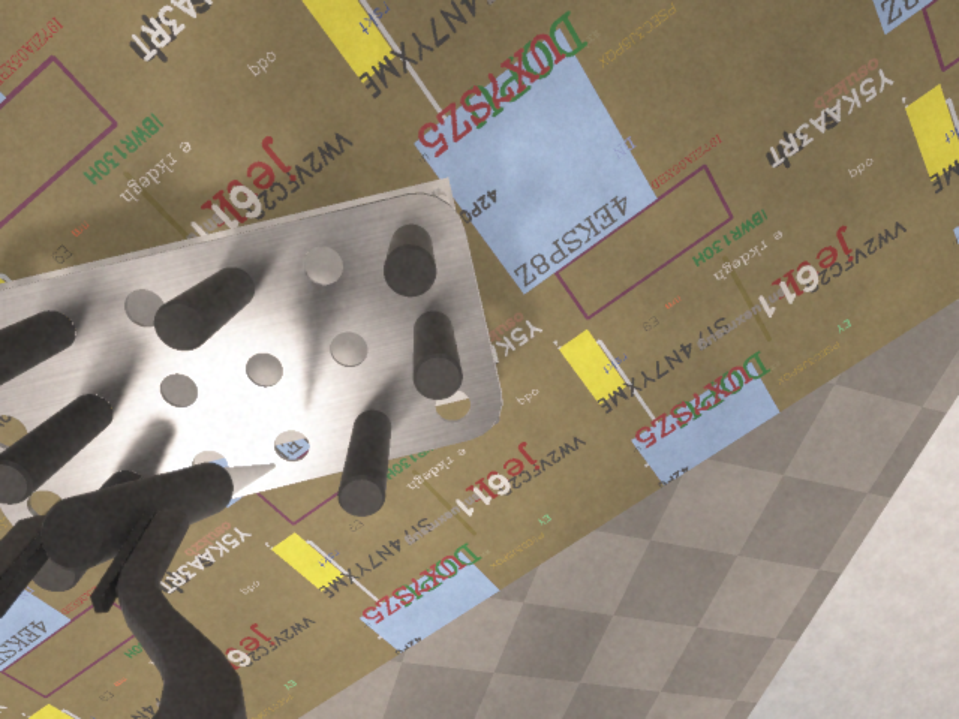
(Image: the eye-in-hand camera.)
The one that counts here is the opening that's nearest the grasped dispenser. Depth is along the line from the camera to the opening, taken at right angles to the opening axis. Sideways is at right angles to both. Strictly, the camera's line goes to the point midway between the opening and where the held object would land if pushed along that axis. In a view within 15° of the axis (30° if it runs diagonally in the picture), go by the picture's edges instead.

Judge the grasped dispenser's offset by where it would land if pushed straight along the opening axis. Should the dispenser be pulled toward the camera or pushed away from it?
pushed
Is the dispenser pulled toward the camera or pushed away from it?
pulled
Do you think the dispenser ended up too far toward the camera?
Yes
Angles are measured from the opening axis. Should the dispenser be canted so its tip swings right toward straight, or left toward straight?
Left
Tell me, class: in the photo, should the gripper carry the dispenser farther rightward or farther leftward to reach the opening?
It should carry it farther rightward.
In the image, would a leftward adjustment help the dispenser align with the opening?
No
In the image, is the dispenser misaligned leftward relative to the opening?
Yes
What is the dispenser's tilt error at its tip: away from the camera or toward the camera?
The tip is off by 14° away from the camera.
